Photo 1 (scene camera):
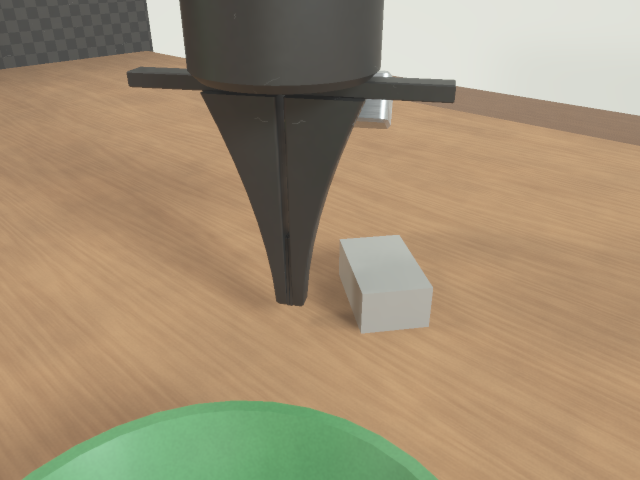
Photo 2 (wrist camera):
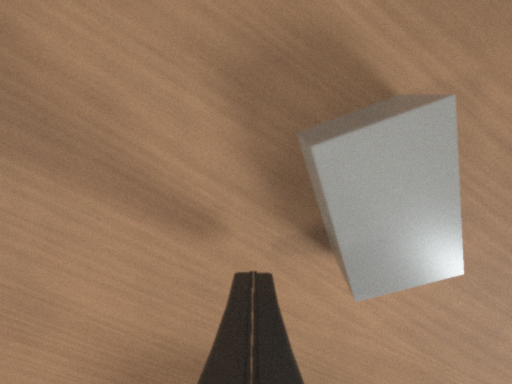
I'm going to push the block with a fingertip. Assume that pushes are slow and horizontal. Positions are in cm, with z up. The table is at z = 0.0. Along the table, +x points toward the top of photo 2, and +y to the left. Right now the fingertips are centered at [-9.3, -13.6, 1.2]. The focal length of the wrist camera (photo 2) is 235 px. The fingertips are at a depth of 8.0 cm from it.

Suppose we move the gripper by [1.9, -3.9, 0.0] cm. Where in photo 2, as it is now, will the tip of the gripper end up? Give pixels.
[378, 230]

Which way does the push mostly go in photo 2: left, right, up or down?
right

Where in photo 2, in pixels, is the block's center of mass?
[377, 200]

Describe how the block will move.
It slides, and turns counterclockwise by about 30° (seen from above).

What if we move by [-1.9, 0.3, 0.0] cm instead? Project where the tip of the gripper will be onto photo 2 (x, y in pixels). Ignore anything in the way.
[244, 319]
